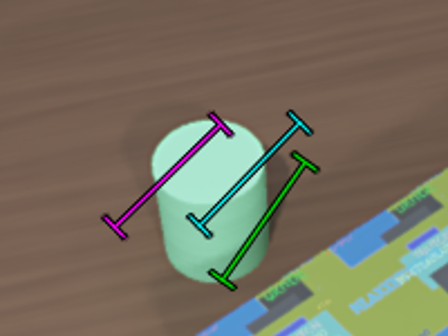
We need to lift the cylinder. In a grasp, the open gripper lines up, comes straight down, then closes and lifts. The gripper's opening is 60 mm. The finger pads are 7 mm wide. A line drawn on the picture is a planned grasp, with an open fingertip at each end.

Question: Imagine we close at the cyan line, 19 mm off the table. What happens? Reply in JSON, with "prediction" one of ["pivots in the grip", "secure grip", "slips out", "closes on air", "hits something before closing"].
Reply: {"prediction": "hits something before closing"}
